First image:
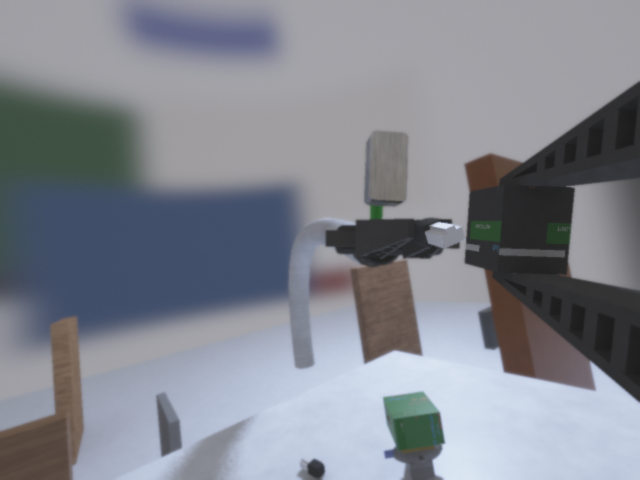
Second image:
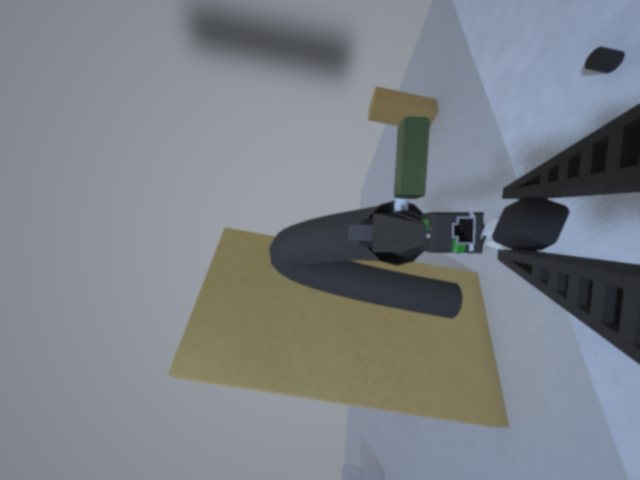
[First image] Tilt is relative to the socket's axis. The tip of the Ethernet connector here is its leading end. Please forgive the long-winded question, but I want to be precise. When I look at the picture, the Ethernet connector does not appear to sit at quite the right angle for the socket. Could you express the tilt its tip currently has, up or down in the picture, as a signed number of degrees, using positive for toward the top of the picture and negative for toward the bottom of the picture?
-4°
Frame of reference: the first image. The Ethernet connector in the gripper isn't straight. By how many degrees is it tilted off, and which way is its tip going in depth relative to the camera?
8°, tip away from the camera
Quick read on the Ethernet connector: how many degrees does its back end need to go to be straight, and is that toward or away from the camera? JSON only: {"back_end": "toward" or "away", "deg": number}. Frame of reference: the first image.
{"back_end": "away", "deg": 8}
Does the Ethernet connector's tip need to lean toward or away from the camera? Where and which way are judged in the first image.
It needs to lean toward the camera.
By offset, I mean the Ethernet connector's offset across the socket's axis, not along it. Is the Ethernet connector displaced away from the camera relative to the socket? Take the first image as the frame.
Yes
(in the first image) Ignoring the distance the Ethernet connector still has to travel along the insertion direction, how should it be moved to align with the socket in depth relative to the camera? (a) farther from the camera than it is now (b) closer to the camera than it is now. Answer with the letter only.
b
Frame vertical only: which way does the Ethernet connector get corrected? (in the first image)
Toward the top
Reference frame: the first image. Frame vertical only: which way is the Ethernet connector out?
Toward the bottom
